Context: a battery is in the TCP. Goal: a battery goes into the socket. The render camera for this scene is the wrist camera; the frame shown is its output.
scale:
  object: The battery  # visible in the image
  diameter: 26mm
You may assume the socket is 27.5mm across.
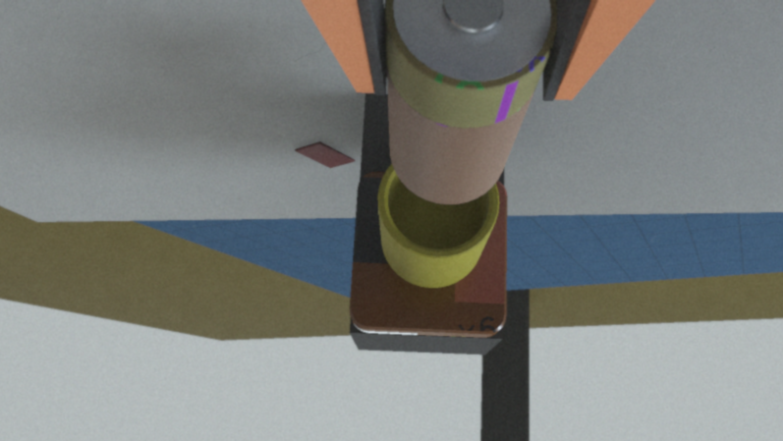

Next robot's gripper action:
It's lined up and straight, so push it straight in.
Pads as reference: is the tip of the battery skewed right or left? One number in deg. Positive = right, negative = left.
-3.1
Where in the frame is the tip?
(448, 149)
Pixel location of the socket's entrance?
(439, 199)
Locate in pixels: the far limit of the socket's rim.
(447, 152)
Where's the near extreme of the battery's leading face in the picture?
(438, 204)
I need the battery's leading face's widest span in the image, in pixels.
116
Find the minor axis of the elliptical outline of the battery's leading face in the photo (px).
107
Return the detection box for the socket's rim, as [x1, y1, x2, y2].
[388, 152, 489, 248]
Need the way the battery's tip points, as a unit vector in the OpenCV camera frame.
[-0.07, 0.23, 0.97]
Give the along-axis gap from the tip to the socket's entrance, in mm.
30.6
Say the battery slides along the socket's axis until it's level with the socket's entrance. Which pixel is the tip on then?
(439, 197)
